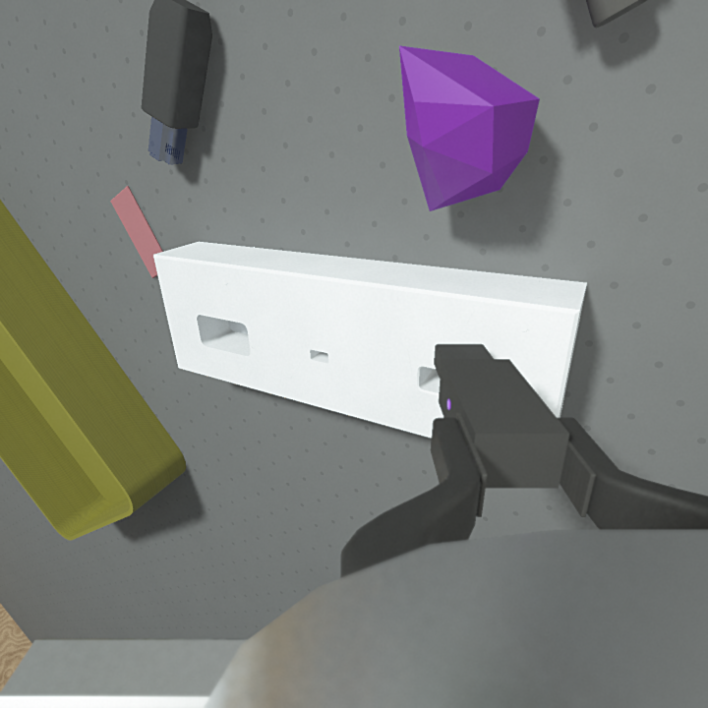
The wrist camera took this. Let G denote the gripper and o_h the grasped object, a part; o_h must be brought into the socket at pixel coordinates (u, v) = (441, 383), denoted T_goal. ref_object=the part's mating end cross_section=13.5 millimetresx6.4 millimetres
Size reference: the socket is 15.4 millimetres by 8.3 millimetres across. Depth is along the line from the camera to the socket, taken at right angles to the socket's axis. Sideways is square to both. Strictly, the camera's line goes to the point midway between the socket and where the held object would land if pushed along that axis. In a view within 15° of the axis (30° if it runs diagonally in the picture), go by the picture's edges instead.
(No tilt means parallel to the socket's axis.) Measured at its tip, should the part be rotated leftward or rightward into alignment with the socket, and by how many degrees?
Rightward, 23°

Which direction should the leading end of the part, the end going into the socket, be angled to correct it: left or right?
right

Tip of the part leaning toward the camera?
No

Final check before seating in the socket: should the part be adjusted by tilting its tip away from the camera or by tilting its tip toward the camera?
It should be adjusted by tilting its tip 17° toward the camera.

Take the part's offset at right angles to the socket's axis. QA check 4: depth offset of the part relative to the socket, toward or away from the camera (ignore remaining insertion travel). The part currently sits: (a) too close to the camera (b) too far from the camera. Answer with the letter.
a
